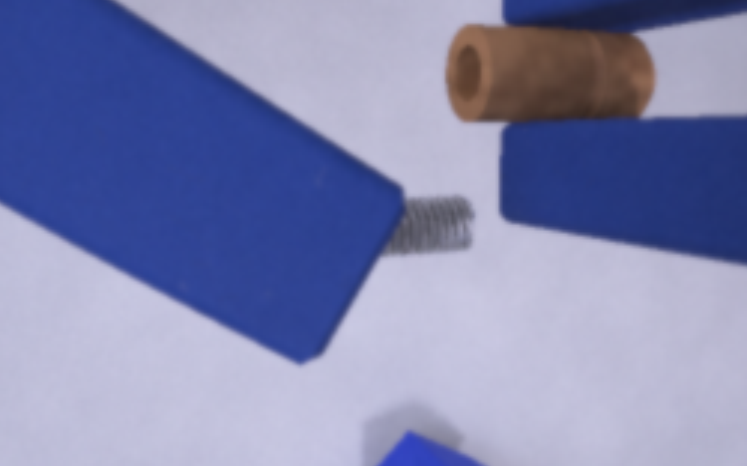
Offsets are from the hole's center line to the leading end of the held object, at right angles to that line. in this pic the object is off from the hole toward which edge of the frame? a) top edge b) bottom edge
b

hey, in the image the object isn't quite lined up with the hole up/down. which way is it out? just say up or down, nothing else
down

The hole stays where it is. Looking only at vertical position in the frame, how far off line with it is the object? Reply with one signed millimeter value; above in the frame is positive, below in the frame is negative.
-16.2 mm

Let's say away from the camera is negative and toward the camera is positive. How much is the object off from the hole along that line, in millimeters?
+11.6 mm

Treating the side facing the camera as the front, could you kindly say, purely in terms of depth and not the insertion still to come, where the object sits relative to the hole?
In front of it

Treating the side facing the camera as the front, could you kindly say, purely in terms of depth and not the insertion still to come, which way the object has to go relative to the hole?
Toward the back
